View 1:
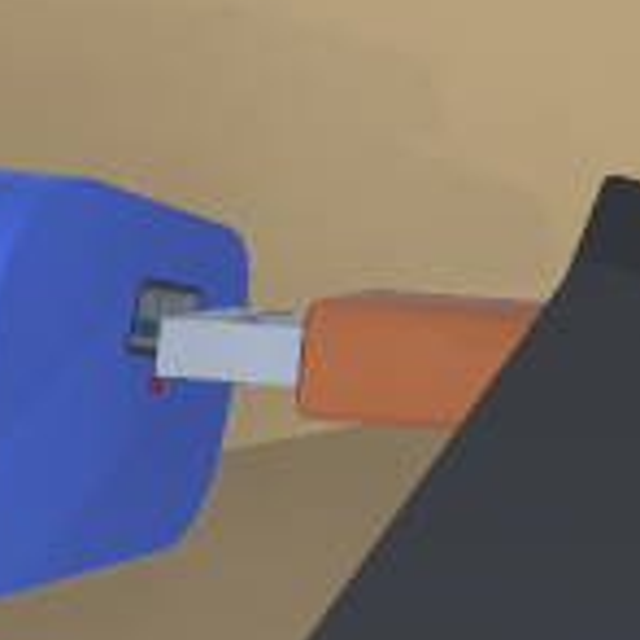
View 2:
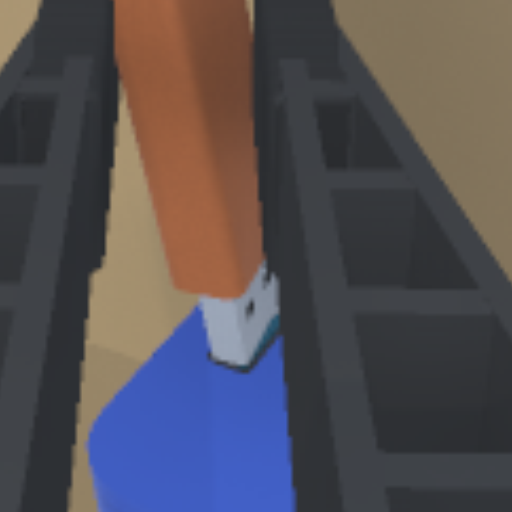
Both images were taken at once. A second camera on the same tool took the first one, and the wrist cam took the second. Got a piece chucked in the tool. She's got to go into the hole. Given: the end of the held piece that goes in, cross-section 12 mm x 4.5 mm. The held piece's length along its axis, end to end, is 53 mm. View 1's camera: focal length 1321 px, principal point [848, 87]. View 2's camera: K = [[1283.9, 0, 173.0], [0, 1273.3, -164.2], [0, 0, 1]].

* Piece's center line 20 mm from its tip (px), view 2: [220, 194]
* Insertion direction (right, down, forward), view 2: [0.12, 0.94, 0.33]
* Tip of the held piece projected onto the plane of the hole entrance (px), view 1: [149, 335]
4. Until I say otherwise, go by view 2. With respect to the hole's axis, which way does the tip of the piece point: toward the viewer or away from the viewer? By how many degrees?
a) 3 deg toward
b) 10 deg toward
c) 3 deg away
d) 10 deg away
c
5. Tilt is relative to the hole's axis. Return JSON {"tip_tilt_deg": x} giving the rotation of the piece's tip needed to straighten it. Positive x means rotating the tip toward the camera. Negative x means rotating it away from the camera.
{"tip_tilt_deg": 3}
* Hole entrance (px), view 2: [255, 331]
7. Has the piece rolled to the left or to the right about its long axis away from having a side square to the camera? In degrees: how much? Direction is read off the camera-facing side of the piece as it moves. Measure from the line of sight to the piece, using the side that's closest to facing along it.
32 deg left
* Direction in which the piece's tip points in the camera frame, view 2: [0.19, 0.91, 0.38]
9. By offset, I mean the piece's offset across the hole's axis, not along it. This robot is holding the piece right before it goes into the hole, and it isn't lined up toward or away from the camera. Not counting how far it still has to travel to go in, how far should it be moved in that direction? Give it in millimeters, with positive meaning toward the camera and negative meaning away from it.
-3.2 mm
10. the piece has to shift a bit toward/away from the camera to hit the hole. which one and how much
away, 3.2 mm
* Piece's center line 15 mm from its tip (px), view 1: [373, 352]
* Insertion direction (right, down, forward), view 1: [-0.99, -0.12, -0.08]
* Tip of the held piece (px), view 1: [193, 339]
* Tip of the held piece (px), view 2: [249, 326]
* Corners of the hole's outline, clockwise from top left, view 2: [263, 295], [297, 306], [245, 370], [211, 357]
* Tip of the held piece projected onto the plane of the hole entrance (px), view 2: [252, 350]
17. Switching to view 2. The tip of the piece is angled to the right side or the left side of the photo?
It is angled to the right side.
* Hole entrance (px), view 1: [166, 319]
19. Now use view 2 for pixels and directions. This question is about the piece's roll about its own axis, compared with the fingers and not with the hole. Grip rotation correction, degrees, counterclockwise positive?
+25°
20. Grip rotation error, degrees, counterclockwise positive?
-25°
